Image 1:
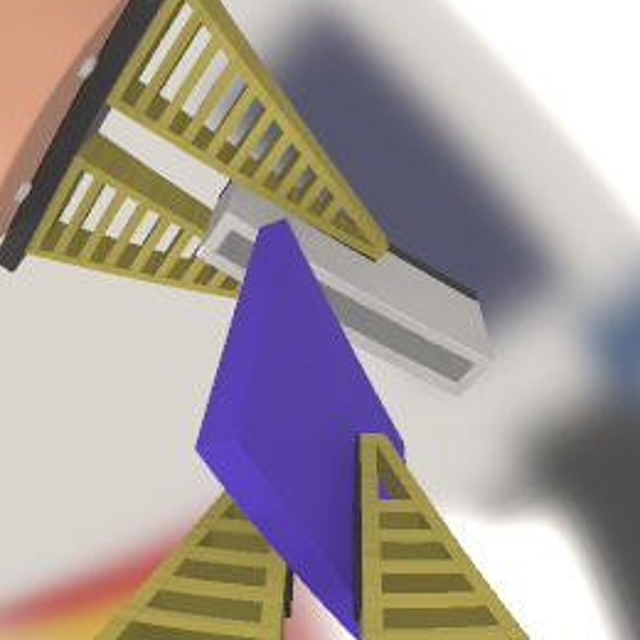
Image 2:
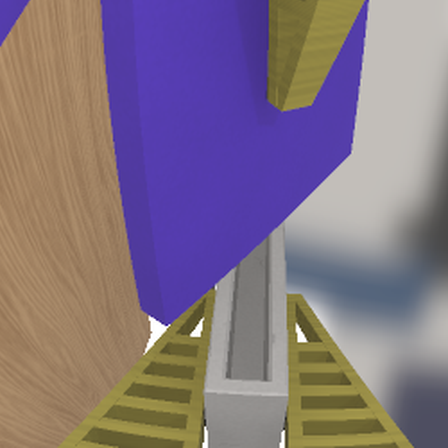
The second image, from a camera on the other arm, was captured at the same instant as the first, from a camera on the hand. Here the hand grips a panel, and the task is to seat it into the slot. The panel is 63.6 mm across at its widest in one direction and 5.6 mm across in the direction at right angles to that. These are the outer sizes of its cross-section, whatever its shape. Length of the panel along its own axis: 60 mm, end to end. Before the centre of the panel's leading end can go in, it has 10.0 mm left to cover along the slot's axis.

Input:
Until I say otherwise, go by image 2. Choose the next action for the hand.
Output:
Turn the panel 33° anticlockwise, as seen from its tail end. Move the panel 2 mm to the left and 2 mm away from the viewer. Then guide it straight in.
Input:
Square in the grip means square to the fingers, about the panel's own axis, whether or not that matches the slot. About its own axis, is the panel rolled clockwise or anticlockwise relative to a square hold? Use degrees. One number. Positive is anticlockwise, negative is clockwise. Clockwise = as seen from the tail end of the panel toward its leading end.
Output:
25
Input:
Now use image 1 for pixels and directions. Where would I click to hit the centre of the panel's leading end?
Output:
[338, 347]
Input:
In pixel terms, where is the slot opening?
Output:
[351, 316]
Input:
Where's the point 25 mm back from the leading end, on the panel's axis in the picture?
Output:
[333, 429]
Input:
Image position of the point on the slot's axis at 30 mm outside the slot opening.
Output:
[352, 410]
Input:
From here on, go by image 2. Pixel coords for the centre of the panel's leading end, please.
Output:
[267, 220]
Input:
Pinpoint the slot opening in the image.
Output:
[253, 250]
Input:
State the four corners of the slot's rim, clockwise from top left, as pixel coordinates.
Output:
[244, 167], [270, 168], [268, 378], [225, 376]
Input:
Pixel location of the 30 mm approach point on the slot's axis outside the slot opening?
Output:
[260, 127]
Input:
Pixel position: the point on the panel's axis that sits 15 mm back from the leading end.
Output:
[270, 158]
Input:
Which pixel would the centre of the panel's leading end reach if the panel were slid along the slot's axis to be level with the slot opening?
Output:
[264, 256]
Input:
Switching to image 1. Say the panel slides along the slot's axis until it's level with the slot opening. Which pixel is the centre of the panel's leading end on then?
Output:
[338, 319]
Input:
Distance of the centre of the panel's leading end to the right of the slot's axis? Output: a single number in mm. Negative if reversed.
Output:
-3
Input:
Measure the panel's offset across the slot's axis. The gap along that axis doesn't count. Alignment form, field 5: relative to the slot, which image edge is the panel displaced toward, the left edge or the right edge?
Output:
Left edge
